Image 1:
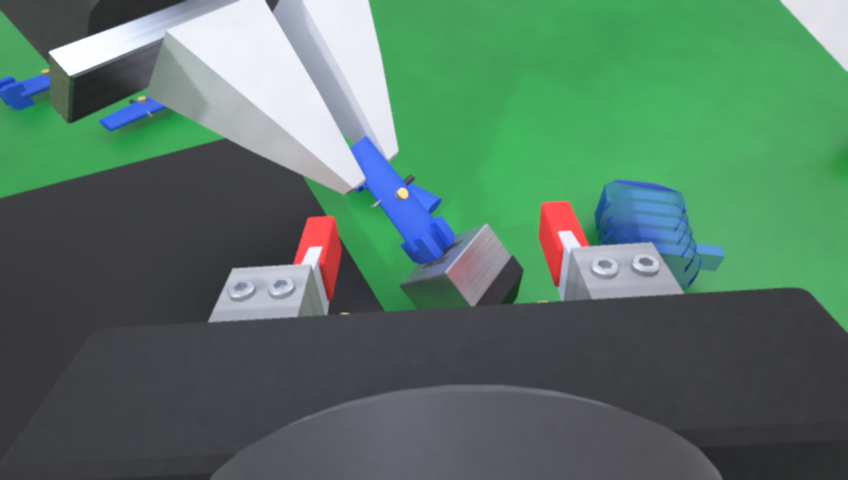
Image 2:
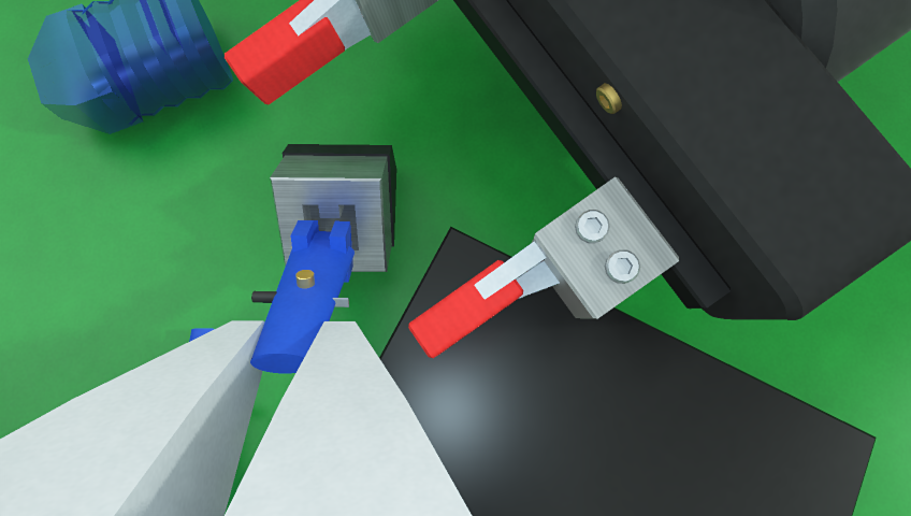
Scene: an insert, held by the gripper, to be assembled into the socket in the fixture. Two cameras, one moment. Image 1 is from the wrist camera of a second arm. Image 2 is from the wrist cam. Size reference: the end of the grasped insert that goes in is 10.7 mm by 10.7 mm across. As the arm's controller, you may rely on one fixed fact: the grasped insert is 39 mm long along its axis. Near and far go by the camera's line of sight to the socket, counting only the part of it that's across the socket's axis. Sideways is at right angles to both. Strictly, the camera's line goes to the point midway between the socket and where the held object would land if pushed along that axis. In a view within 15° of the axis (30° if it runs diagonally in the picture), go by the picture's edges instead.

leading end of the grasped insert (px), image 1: (437, 253)
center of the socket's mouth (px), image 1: (442, 254)
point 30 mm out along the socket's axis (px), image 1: (379, 171)
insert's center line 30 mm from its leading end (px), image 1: (375, 171)
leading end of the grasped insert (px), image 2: (328, 238)
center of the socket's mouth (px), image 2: (331, 227)
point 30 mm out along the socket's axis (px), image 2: (299, 313)
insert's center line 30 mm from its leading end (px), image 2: (295, 326)
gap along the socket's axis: 1 mm
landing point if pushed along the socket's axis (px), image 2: (328, 237)
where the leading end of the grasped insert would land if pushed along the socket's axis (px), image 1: (438, 254)
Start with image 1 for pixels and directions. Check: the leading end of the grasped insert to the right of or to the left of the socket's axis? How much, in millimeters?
left, 1 mm
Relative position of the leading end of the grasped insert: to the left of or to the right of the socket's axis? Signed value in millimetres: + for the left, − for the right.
+1
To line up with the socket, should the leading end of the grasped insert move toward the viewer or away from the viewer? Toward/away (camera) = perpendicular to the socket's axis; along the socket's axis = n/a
toward
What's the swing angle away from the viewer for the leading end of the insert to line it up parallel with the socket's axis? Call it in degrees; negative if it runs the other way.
0
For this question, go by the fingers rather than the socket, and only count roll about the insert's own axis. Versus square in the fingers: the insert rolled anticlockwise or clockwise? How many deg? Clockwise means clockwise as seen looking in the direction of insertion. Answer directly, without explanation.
clockwise, 1°
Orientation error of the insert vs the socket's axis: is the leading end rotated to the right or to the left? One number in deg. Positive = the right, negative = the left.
0
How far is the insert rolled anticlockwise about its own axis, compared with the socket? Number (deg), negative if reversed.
-1
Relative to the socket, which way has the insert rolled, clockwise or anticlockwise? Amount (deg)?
clockwise, 1°
